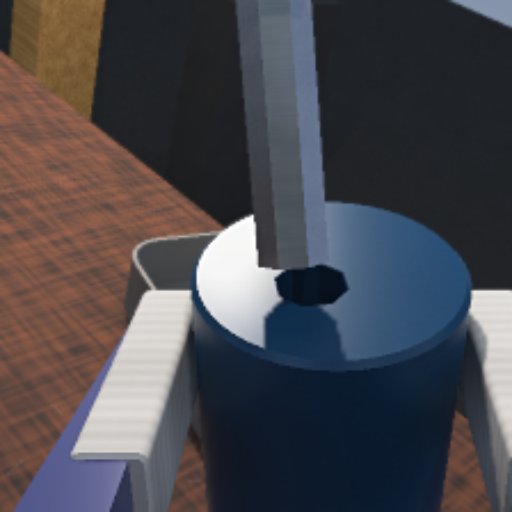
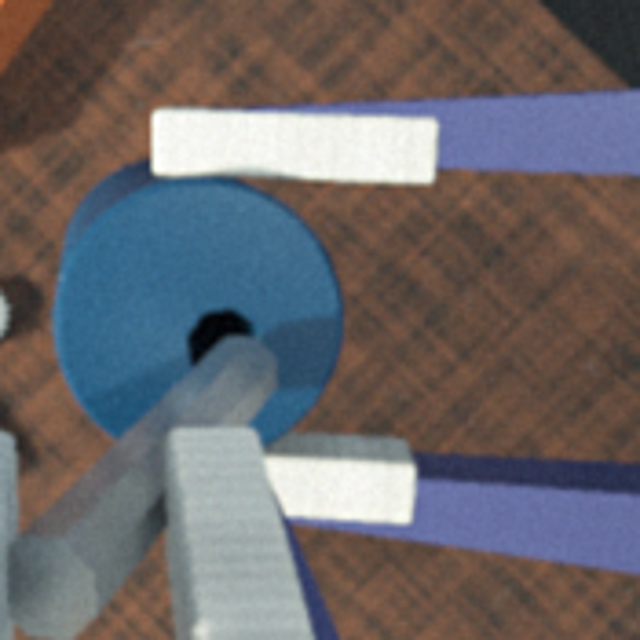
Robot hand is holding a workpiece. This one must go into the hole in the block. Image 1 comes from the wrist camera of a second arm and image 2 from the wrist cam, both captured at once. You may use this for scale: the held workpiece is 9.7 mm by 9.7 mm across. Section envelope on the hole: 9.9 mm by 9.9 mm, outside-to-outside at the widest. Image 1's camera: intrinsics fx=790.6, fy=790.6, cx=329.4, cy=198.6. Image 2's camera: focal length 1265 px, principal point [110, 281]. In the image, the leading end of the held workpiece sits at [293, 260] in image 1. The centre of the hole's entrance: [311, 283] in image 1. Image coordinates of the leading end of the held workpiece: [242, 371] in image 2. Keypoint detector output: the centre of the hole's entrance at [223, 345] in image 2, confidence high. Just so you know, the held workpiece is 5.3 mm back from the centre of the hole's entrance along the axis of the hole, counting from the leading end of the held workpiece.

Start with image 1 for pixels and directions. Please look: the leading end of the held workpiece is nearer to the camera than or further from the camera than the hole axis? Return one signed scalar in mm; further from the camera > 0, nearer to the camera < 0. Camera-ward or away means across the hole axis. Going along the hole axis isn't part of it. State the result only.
-2.0
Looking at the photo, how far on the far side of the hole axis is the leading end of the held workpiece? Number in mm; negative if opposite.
-2.0
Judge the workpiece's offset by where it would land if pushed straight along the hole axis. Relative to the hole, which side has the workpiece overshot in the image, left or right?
Left
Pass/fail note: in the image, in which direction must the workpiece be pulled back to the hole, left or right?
Right
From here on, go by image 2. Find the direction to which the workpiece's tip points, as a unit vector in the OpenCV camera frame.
[0.35, -0.21, 0.91]
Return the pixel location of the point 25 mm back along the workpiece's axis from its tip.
[189, 428]
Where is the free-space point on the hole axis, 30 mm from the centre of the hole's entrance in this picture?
[251, 392]
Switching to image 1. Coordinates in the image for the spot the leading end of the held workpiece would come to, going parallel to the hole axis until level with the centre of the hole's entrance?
[293, 291]
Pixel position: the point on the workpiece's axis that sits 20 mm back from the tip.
[282, 116]
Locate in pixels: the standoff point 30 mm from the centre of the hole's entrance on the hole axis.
[315, 89]
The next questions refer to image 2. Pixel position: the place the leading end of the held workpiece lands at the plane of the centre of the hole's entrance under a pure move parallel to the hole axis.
[237, 363]
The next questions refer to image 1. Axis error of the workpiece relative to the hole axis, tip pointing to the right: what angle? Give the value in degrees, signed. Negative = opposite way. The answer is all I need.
5
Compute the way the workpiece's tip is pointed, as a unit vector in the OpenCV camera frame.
[0.07, 0.99, 0.15]
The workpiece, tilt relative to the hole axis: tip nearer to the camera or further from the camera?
Nearer
